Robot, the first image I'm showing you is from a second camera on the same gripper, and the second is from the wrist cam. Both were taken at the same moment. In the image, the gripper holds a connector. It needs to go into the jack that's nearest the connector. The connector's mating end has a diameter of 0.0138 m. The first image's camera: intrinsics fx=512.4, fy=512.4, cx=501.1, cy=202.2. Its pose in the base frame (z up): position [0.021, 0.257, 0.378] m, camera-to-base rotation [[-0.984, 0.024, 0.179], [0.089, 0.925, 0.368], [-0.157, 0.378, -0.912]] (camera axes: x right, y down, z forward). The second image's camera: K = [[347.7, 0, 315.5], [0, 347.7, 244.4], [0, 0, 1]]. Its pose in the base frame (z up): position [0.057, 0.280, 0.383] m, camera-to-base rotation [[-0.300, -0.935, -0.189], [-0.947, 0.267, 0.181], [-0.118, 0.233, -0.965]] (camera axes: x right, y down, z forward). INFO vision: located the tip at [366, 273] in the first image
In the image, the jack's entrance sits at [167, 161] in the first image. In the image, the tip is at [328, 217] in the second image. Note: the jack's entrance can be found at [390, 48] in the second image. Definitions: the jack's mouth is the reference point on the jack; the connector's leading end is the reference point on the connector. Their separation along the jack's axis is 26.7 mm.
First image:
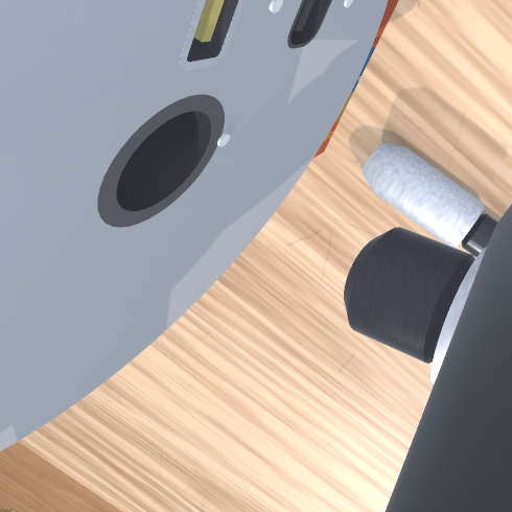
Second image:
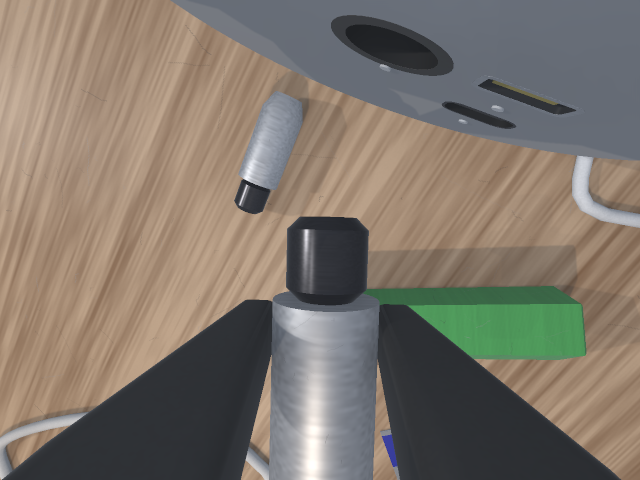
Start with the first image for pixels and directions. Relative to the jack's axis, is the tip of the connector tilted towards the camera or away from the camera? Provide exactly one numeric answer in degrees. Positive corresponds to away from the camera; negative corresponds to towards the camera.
20.7
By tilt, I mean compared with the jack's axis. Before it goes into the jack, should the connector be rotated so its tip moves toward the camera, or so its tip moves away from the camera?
It should be rotated so its tip moves toward the camera.
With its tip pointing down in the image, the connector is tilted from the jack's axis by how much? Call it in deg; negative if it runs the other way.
8.2
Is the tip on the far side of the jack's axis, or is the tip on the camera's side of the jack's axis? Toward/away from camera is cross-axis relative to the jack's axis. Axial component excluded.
Far side
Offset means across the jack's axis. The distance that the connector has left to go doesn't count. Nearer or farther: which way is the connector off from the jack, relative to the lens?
Farther
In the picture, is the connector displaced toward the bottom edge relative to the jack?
No
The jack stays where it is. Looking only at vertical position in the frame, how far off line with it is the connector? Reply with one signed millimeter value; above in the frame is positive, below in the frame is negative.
+1 mm
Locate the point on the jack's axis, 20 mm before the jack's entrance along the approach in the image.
[313, 251]
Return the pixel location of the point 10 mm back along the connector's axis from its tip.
[437, 302]
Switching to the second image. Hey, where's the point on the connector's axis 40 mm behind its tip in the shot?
[321, 444]
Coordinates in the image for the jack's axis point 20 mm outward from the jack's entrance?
[341, 180]
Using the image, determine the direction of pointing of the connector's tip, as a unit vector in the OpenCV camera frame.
[0.03, -1.00, -0.05]
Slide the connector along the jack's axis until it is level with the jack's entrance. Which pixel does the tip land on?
[390, 52]
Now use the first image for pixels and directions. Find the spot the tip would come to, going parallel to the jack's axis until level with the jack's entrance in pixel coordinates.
[179, 156]
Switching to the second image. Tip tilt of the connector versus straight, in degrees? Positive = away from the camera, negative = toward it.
+11.7°
